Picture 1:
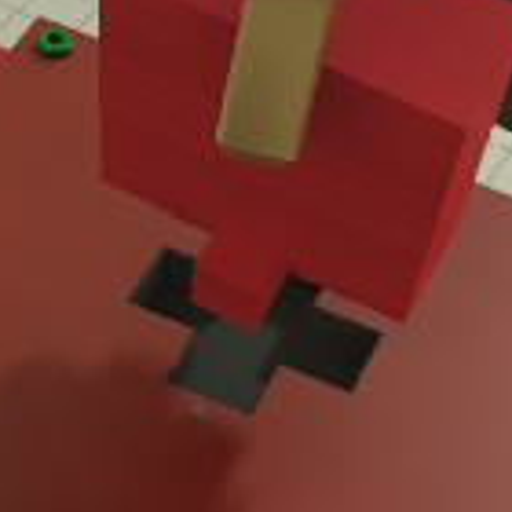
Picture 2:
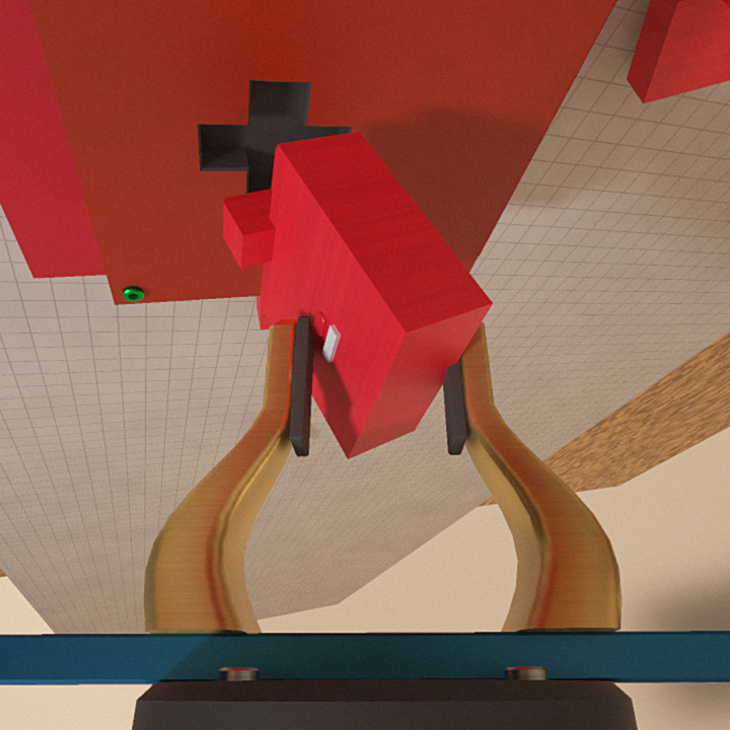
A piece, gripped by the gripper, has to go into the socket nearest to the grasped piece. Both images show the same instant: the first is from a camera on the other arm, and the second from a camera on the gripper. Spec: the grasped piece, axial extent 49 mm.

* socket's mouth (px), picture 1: (255, 317)
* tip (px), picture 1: (274, 232)
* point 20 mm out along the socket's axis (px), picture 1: (279, 208)
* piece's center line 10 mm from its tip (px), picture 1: (281, 190)
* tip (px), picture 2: (287, 201)
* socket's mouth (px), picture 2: (275, 149)
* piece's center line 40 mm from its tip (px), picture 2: (384, 350)
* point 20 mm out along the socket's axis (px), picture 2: (290, 216)
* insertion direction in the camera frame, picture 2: [-0.22, -0.86, 0.47]
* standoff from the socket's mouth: 15.9 mm
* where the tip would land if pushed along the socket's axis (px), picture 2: (276, 148)
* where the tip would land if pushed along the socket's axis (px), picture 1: (255, 317)

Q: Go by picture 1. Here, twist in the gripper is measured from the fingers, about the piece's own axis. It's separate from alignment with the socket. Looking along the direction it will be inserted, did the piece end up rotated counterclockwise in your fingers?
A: No

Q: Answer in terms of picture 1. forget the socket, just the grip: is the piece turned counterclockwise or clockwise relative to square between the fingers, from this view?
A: clockwise

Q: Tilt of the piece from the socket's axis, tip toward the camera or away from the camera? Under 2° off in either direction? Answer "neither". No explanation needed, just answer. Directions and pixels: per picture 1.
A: away

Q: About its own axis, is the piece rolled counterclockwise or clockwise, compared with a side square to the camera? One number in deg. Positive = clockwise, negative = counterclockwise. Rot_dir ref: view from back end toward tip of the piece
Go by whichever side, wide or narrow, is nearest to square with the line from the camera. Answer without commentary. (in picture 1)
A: 19

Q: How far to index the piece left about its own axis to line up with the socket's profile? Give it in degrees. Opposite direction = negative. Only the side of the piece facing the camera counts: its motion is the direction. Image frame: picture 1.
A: -3

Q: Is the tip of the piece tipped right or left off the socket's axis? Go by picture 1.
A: right

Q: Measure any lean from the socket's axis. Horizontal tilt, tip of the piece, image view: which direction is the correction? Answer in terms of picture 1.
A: Left

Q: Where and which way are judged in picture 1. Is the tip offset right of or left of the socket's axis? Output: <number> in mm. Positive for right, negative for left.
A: 0.1

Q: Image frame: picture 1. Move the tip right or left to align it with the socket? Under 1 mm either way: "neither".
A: neither
